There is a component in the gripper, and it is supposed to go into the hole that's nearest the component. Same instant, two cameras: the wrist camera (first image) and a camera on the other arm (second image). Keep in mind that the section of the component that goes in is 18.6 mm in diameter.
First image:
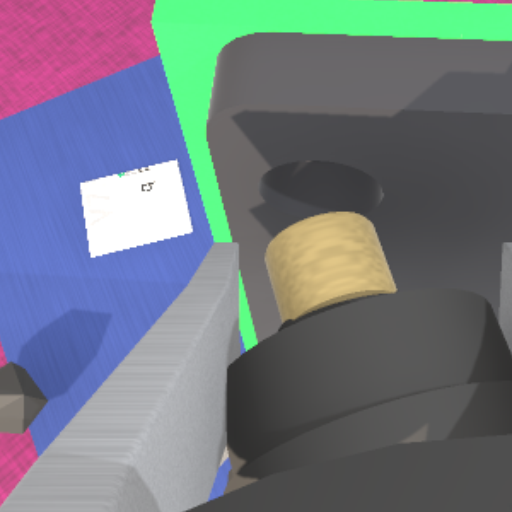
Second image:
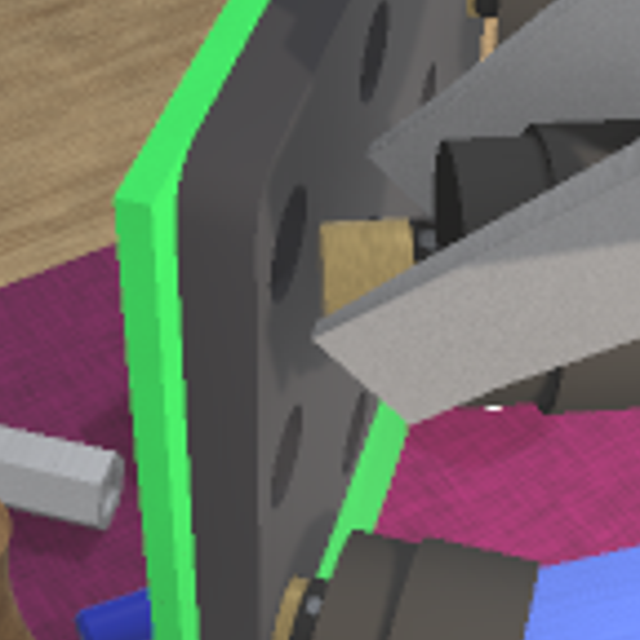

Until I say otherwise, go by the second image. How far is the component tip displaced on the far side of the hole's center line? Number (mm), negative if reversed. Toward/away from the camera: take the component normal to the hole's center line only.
4.5
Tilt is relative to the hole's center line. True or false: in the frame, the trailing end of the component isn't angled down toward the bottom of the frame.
True
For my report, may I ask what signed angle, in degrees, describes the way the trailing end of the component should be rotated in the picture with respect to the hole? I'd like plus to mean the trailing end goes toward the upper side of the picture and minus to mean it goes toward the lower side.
-15°
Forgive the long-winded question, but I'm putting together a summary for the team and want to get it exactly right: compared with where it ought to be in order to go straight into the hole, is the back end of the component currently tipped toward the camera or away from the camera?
Away
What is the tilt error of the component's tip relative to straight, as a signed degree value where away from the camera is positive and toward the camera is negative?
-14°
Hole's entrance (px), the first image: (320,192)
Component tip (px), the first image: (318,240)
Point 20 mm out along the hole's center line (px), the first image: (310,310)
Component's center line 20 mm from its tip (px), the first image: (355,355)
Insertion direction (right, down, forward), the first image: [0.08, -0.85, 0.52]
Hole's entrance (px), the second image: (288,243)
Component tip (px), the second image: (321,280)
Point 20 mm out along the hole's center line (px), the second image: (412,270)
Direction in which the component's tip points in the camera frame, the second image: [-1.00, 0.05, -0.03]
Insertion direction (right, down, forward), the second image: [-0.96, -0.20, 0.22]
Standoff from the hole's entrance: 5.5 mm
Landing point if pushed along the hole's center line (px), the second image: (288,273)
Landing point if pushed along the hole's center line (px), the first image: (320,210)
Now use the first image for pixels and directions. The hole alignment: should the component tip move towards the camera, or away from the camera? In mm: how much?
6.4 mm towards
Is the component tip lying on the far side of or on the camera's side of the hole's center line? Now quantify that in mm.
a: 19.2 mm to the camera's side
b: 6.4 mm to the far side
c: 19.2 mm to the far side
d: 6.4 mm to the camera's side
b
